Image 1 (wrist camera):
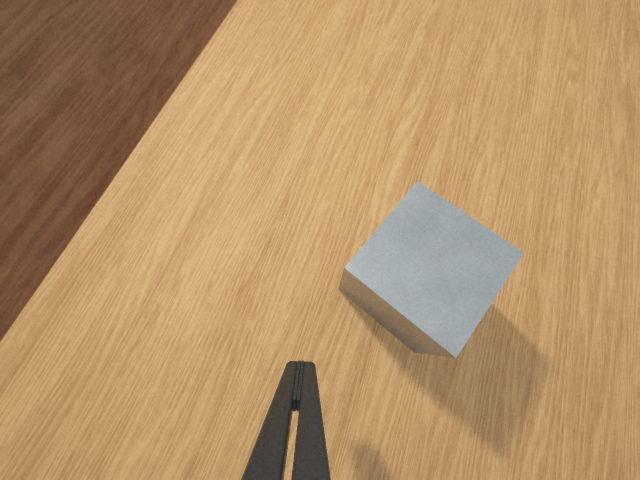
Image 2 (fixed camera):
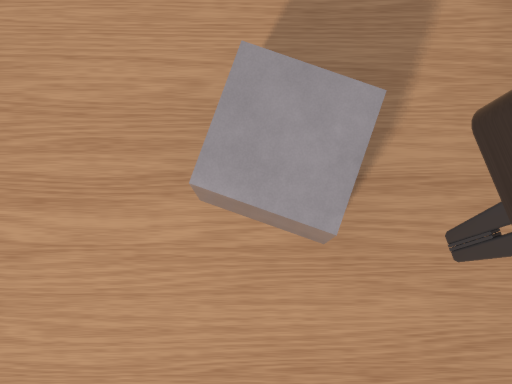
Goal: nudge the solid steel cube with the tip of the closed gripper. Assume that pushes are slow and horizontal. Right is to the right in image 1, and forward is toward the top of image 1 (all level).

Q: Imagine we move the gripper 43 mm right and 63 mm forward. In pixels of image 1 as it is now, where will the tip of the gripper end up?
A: [383, 239]

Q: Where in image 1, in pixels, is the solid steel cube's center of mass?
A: [415, 274]

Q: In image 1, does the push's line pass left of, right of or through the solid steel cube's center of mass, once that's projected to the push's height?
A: Left of it

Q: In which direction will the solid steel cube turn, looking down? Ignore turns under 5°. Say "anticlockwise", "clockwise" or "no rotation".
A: clockwise
